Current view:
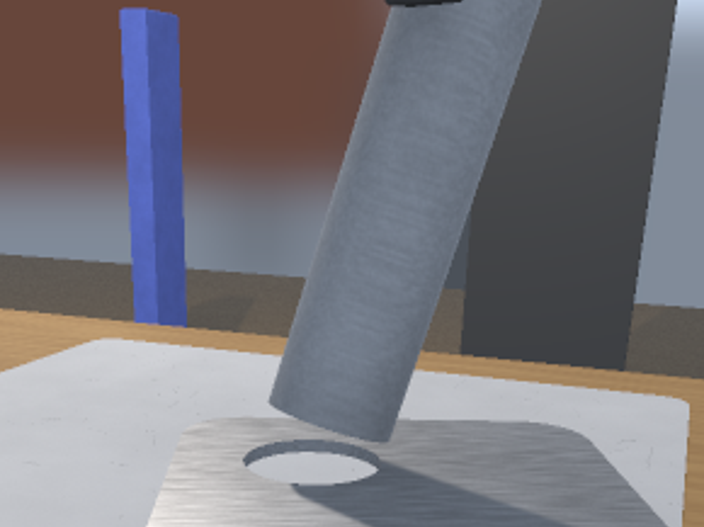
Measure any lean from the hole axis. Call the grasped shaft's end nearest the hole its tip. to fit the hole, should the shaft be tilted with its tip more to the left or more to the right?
right

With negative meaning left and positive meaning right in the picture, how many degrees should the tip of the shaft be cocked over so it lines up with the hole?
17°

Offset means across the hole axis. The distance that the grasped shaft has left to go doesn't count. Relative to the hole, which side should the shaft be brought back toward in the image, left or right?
Left

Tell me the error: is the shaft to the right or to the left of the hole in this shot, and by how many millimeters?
To the right, 2.9 millimeters

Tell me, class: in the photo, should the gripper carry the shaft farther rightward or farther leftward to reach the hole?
It should carry it farther leftward.

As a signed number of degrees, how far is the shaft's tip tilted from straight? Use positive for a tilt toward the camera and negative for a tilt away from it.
+8°
